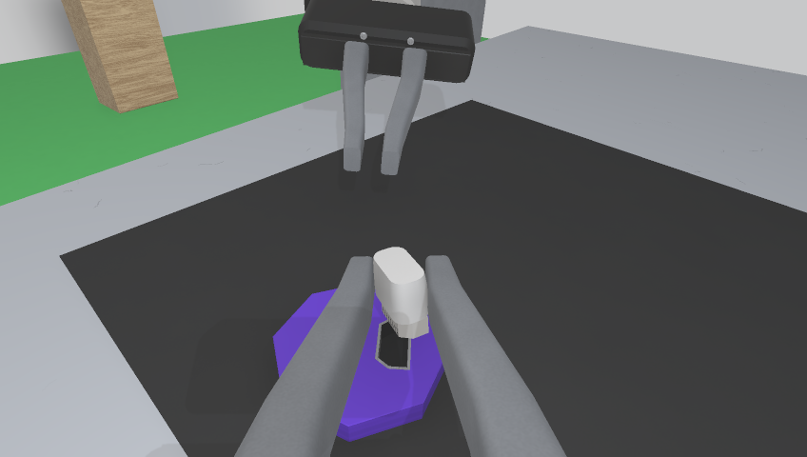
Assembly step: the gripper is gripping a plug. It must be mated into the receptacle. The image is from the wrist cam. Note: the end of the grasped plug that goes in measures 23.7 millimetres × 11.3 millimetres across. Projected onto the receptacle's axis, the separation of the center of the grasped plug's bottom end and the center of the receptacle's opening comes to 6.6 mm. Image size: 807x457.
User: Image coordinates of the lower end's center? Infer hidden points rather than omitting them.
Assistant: (403, 319)
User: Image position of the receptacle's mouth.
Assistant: (394, 341)
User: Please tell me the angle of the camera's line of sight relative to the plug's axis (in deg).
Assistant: 48°
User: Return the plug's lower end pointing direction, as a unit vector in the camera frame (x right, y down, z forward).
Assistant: [0.07, 0.86, 0.50]
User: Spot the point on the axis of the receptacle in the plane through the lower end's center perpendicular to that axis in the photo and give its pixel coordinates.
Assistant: (394, 330)
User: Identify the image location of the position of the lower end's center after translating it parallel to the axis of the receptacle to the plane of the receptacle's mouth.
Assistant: (402, 330)
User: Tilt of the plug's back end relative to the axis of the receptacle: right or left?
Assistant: Left
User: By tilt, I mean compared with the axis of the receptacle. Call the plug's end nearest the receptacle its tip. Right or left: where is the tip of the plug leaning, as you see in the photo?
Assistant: right
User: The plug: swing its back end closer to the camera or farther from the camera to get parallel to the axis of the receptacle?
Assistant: Closer
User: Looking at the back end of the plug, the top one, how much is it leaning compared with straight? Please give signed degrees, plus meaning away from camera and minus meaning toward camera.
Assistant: +5°
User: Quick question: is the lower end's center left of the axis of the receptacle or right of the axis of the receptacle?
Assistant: Right
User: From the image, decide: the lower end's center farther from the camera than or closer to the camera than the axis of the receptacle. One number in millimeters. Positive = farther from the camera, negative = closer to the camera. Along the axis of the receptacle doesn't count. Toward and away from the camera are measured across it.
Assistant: +6
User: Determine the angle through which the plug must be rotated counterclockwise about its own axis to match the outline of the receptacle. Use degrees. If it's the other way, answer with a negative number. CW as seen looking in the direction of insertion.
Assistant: -28
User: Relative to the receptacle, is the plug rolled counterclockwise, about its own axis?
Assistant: Yes
